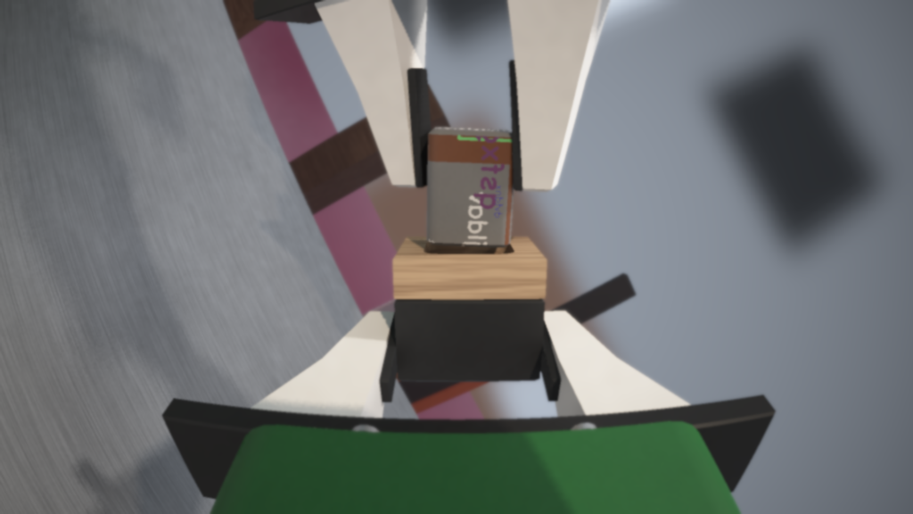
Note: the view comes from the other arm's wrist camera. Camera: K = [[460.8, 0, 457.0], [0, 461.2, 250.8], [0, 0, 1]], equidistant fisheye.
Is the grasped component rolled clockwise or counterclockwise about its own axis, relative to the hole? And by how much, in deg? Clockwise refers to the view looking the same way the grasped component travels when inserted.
clockwise, 1°

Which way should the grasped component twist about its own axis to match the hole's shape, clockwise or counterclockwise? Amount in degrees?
counterclockwise, 1°

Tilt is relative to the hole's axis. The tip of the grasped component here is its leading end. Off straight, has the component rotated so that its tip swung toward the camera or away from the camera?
Away from the camera

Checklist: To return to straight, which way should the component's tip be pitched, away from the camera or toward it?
The tip should be pitched 6° toward the camera.

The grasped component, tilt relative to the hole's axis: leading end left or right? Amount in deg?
left, 2°

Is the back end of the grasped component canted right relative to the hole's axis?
yes

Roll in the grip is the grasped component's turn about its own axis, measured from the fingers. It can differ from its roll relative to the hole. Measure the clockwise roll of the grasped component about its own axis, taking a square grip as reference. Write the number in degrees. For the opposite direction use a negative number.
-22

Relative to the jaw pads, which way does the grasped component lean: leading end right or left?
left
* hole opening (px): [468, 246]
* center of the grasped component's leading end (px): [468, 238]
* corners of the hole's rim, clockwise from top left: [427, 240], [508, 240], [516, 254], [422, 254]
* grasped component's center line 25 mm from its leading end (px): [472, 136]
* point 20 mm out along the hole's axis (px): [468, 165]
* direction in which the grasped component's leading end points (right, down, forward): [-0.03, 0.95, 0.31]
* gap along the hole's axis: 2.1 mm
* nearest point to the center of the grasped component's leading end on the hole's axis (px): [468, 238]
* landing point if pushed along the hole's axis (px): [468, 246]
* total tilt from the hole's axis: 7°
